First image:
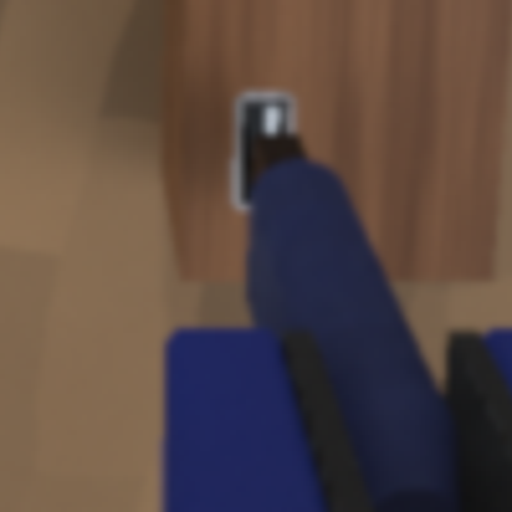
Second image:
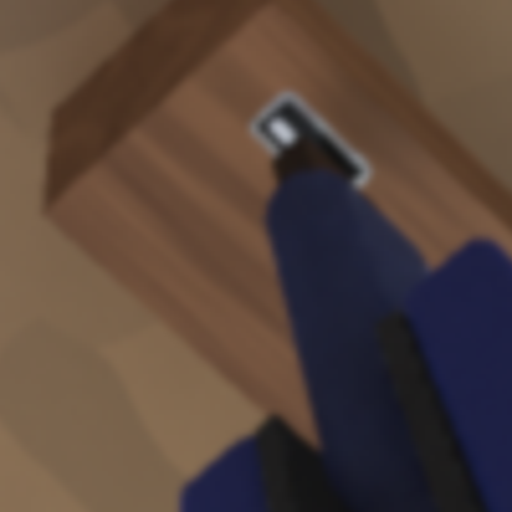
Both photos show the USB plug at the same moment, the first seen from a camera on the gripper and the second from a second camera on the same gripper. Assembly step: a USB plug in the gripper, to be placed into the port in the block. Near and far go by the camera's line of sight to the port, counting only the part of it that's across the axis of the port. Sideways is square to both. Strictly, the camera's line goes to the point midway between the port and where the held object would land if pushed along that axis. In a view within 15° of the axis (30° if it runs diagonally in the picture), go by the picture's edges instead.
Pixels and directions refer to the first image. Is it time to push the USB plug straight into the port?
Yes. It's lined up and straight, so guide it straight in.

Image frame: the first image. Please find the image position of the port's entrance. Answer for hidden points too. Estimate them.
[263, 152]

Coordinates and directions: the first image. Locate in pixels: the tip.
[274, 185]

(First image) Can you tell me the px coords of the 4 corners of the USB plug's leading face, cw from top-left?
[254, 131], [298, 131], [293, 238], [250, 238]

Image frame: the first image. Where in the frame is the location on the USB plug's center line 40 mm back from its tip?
[364, 440]

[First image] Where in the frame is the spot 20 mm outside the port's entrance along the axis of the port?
[297, 246]

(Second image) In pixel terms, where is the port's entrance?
[310, 149]

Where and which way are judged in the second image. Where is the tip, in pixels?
[324, 183]

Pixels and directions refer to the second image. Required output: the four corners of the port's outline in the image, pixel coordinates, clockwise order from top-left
[254, 127], [287, 97], [365, 171], [332, 201]

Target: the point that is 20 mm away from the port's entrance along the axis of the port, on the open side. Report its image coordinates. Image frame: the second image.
[343, 243]

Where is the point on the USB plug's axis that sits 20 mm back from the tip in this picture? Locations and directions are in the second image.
[362, 289]

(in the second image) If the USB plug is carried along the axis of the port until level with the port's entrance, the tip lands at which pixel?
[312, 149]

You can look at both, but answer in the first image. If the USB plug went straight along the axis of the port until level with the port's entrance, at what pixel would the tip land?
[262, 151]

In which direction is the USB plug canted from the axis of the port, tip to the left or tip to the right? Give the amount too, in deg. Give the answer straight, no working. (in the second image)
0.0 degrees
